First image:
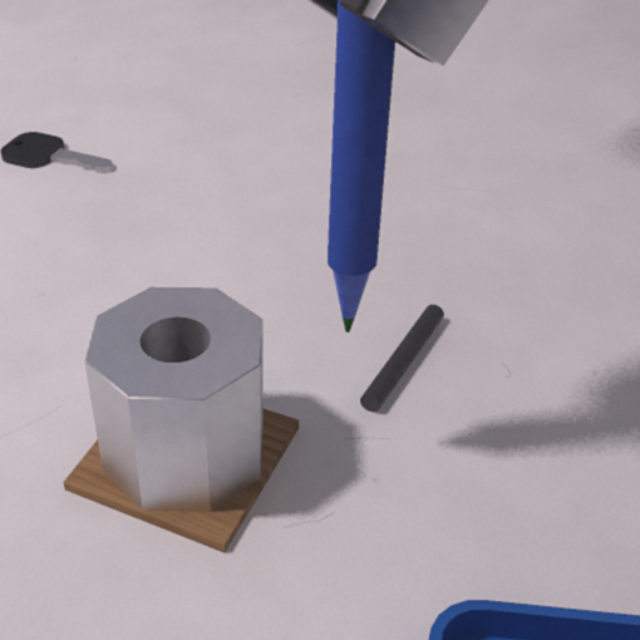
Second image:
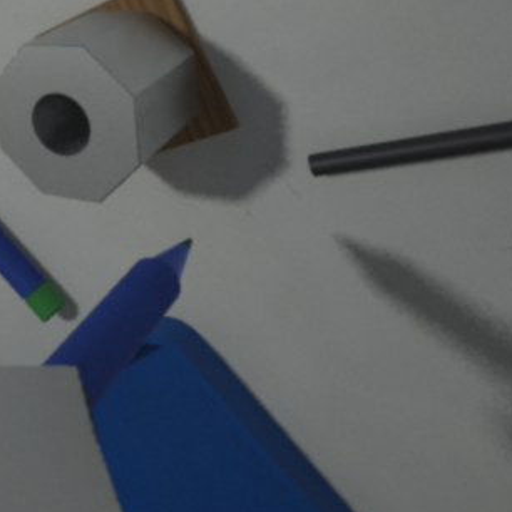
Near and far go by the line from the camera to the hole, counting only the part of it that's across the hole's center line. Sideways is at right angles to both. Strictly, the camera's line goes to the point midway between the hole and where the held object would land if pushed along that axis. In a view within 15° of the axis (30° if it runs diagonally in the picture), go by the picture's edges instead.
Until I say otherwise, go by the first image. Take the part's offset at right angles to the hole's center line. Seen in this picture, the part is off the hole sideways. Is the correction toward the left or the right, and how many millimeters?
Toward the left, 42 mm
